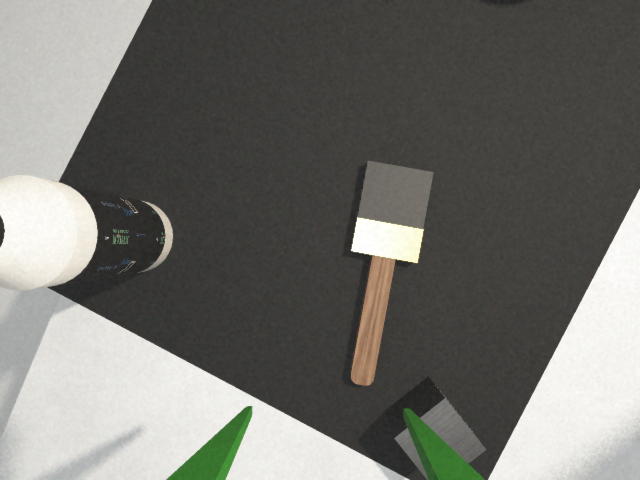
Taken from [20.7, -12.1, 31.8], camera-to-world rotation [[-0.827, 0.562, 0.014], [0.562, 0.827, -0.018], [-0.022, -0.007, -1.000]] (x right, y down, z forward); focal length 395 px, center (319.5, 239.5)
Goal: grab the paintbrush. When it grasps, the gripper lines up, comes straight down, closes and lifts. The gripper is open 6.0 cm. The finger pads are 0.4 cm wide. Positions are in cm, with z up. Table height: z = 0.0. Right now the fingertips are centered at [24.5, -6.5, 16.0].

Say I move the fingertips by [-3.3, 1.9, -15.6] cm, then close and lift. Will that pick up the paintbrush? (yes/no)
yes

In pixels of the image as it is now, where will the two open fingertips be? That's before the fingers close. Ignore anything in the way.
[337, 323] and [413, 324]

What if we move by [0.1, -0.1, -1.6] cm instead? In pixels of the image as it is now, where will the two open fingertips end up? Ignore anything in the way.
[256, 393] and [393, 395]

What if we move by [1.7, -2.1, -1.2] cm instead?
[197, 379] and [337, 381]

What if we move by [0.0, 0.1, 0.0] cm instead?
[253, 411] and [404, 414]

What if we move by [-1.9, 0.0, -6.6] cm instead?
[303, 341] and [409, 342]
